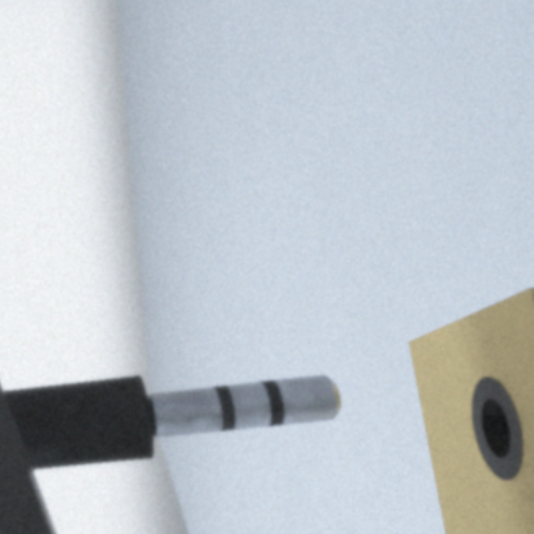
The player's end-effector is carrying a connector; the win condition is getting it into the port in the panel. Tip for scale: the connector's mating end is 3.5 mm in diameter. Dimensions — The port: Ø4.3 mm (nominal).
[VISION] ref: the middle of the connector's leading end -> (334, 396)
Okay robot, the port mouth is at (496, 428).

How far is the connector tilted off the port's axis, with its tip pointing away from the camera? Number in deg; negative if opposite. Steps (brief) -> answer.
If it were straight, the connector would be seen about 75° from end-on
It's seen about 72° from end-on
Its rear end leans 75 - 72 = 3° closer to the camera, so its tip points farther from the camera
Final answer: 3

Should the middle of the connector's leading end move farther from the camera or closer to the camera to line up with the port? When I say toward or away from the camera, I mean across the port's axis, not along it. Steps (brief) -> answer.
Tip at (334, 396), port at (496, 428)
Gap along the axis ≈ 9.8 mm
Pushed straight in, it lands at (479, 386)
Its miss has a component of 8.8 px farther from the camera
Scale that way ≈ 6.25 px/mm
Offset = 8.8 / 6.25 = 1.4 mm
Final answer: closer

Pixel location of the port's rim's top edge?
(490, 398)

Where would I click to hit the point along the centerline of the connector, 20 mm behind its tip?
(68, 424)

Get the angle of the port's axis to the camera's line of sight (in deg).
68°
